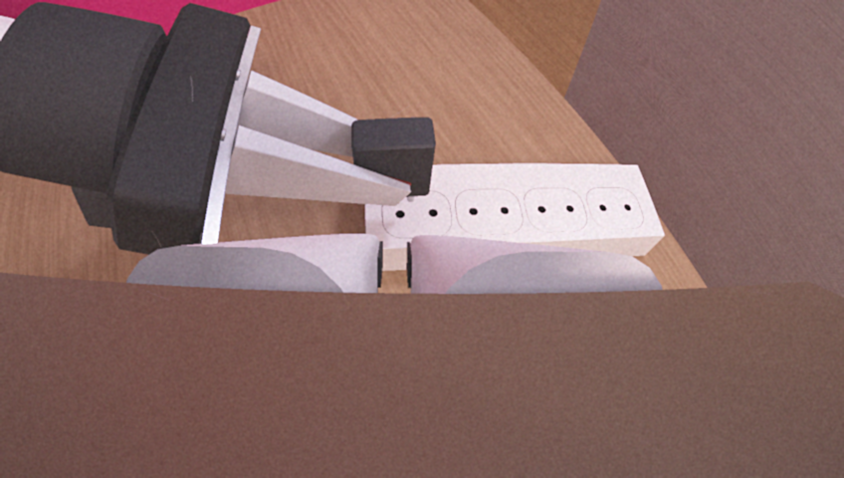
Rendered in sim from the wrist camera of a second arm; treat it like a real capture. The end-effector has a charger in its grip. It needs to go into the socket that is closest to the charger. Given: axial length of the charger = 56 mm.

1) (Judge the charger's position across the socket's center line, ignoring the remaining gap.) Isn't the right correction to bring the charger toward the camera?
No

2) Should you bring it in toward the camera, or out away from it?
Out away from it

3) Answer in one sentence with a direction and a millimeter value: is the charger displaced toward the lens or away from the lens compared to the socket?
It is displaced 2 mm toward the lens.

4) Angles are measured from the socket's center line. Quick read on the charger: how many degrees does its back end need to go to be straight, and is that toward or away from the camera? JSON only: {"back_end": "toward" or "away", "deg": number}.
{"back_end": "away", "deg": 2.2}

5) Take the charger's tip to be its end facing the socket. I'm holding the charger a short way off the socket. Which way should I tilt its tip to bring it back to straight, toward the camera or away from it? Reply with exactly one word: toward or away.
toward

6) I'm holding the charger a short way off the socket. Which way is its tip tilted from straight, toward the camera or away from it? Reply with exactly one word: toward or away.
away

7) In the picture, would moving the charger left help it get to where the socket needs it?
No

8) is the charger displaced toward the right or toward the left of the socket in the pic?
toward the left

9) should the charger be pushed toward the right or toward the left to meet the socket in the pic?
toward the right
